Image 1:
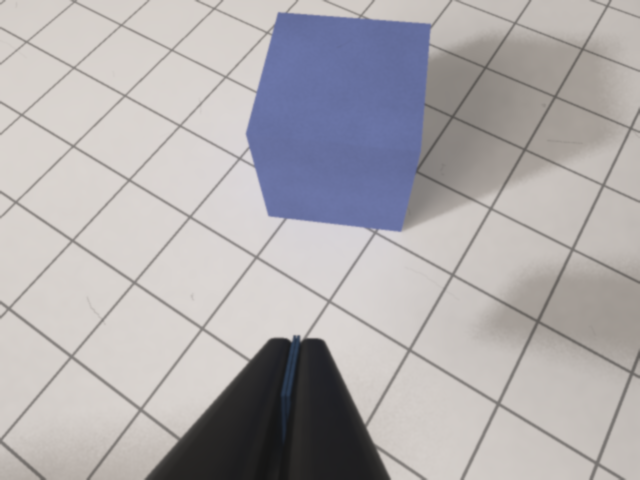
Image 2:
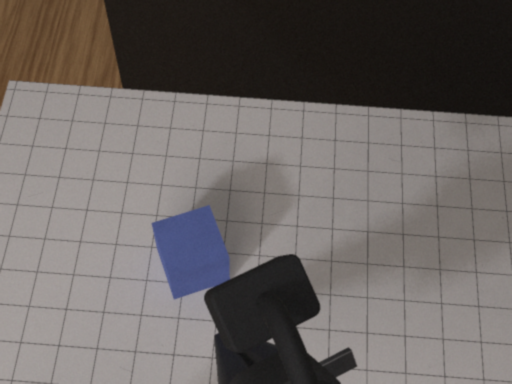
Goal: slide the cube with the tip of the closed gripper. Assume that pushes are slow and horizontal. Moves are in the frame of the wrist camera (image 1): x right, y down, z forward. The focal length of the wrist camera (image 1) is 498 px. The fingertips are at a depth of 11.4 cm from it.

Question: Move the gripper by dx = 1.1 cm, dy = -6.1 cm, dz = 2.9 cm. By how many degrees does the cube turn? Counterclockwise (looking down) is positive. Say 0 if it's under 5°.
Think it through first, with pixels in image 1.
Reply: The push goes from (297, 368) to (338, 130).
In image 1, it goes mostly up.
The center of mass is at (342, 128). Projected to the push's height, it's at (343, 96).
The push's line passes through the center of mass.
Pushing up, through the center of mass, slides it with almost no turn.
Answer: 0

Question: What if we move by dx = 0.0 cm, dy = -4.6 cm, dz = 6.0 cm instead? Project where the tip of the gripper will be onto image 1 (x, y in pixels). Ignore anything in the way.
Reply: (305, 191)

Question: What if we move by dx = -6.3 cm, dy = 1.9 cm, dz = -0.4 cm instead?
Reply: (9, 460)
